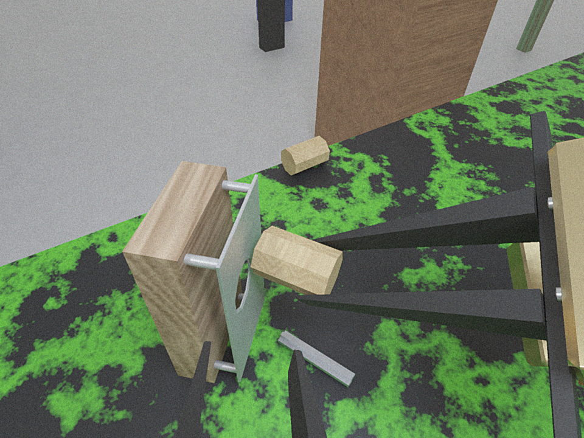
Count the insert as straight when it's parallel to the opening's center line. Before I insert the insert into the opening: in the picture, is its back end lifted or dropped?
Dropped

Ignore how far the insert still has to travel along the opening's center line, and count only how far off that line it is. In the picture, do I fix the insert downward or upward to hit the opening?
Fix it downward in the picture.

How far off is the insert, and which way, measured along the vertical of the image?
20.4 mm toward the top

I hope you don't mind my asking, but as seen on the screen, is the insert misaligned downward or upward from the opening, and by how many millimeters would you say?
Upward, 20.4 mm

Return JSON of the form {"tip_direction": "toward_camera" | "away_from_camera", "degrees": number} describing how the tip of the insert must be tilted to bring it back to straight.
{"tip_direction": "toward_camera", "degrees": 8}
